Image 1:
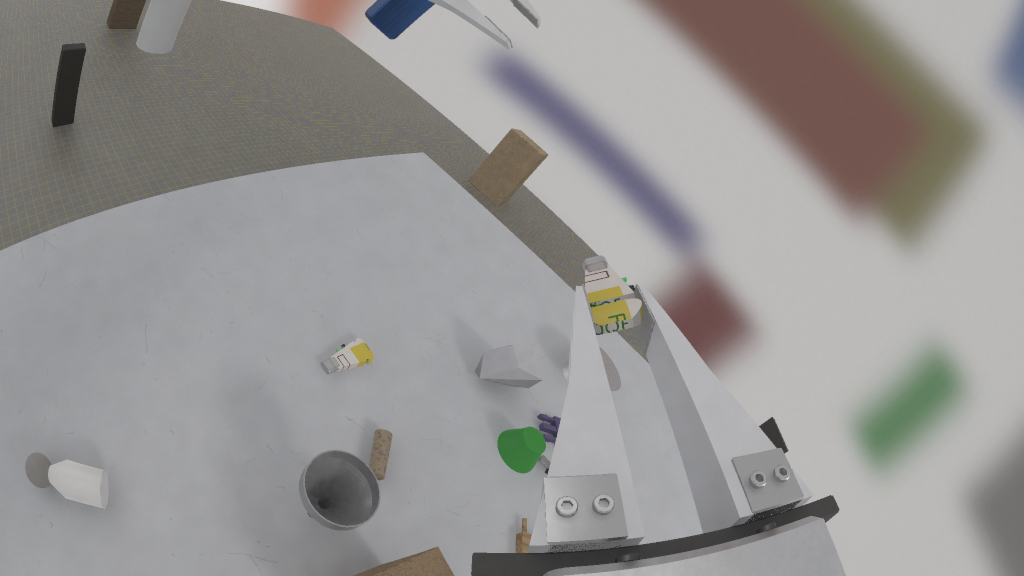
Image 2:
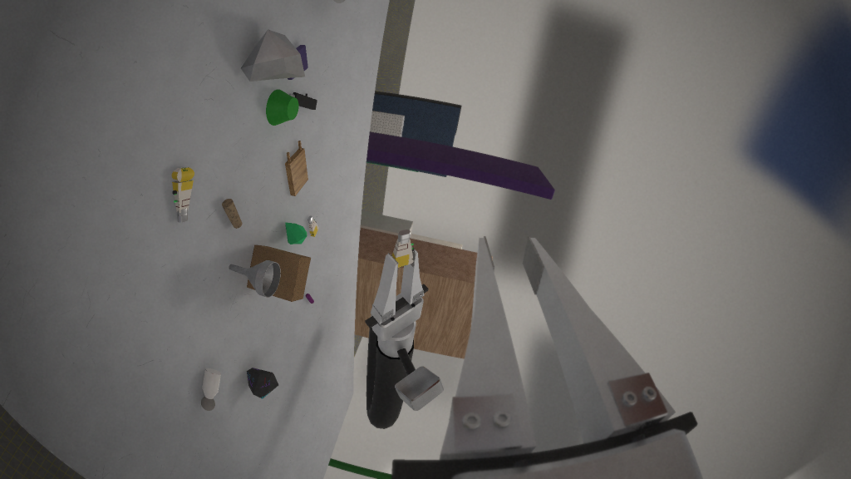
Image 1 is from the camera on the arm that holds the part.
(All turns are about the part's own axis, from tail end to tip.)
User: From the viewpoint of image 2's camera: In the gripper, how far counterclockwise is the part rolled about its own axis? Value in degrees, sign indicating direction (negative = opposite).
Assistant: -16
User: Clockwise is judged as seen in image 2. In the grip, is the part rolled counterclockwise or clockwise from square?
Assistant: Clockwise
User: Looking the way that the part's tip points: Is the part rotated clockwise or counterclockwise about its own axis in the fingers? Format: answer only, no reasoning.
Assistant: Counterclockwise
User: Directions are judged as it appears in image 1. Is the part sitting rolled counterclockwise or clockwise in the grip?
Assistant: Counterclockwise
